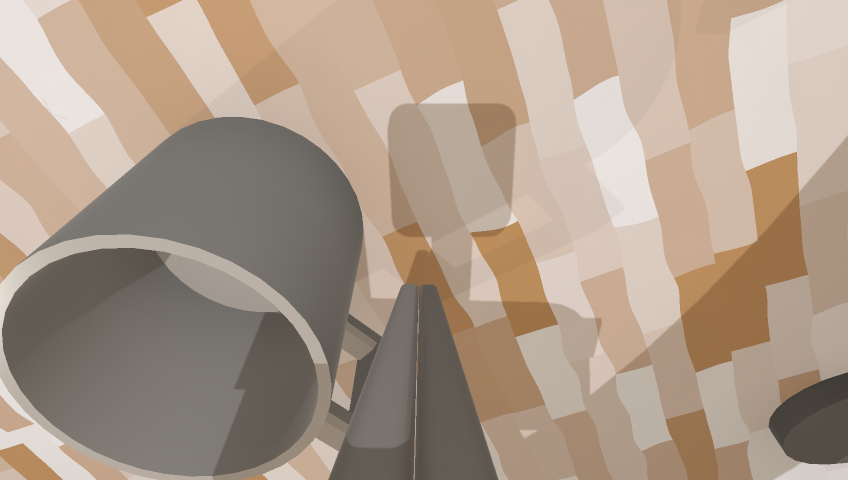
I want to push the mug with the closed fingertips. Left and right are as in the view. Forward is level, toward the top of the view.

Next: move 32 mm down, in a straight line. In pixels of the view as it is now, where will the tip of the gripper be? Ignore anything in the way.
(420, 237)

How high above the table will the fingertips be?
40 mm

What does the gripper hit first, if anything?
Nothing

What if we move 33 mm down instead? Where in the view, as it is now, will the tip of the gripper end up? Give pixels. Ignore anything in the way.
(420, 236)

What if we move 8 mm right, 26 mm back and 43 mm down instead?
(444, 284)

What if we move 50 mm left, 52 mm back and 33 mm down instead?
(283, 359)

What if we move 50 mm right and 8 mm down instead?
(601, 283)

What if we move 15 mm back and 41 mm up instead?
(416, 470)

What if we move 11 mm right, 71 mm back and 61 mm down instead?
(447, 348)

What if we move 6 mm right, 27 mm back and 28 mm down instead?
(439, 314)
